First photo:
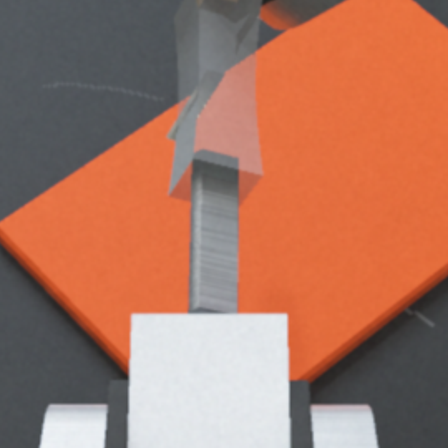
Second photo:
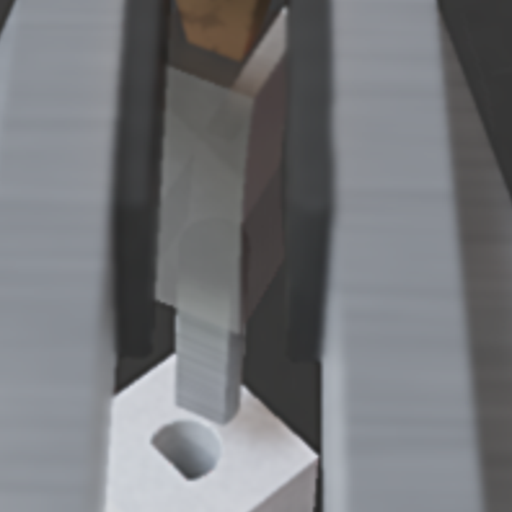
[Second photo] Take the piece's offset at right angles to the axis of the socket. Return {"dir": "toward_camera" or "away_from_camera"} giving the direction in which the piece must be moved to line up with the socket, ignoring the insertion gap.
{"dir": "toward_camera"}
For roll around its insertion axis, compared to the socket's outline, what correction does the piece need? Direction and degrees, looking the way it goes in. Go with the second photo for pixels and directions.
Clockwise 22°
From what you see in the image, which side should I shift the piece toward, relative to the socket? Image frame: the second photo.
The left
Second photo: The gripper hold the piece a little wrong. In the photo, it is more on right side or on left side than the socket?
Right side
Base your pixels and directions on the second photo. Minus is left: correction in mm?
-1 mm
